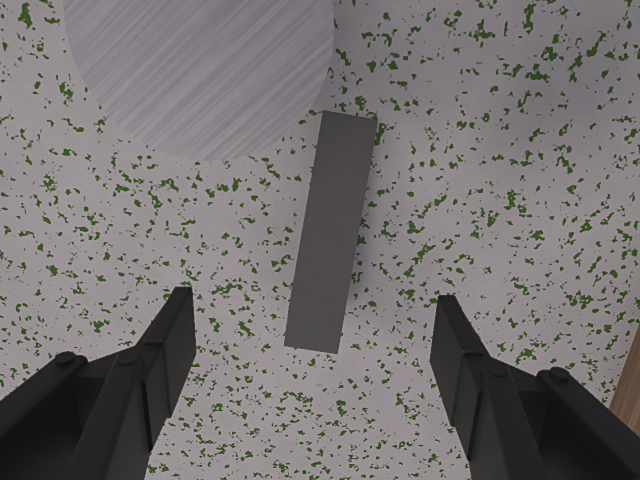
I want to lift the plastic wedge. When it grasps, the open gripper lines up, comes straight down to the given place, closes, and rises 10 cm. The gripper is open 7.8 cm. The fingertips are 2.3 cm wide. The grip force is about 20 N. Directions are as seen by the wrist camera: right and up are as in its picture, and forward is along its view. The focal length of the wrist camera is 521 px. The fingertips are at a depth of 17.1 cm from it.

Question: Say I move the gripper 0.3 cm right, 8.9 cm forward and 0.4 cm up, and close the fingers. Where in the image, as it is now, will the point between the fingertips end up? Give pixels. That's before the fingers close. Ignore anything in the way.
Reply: (322, 287)

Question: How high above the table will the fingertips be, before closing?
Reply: 1.2 cm

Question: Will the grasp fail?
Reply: No

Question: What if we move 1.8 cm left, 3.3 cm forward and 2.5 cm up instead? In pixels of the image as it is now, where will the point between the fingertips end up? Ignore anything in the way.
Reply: (269, 247)

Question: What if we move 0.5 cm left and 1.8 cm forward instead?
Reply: (300, 316)

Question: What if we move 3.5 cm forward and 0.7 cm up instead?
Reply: (315, 293)

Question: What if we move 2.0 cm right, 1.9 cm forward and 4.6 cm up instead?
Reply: (368, 190)

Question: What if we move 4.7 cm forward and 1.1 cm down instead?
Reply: (315, 333)

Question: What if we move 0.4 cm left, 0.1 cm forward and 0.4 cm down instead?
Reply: (303, 336)

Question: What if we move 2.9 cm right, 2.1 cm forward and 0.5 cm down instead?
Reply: (394, 328)

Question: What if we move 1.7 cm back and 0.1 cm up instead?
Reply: (313, 330)
